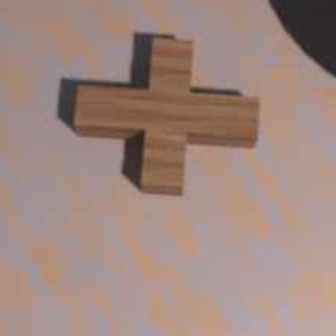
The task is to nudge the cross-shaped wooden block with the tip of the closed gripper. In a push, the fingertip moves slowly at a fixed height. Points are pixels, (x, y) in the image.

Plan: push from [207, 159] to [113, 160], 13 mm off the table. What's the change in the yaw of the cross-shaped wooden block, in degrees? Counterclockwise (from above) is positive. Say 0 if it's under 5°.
-50
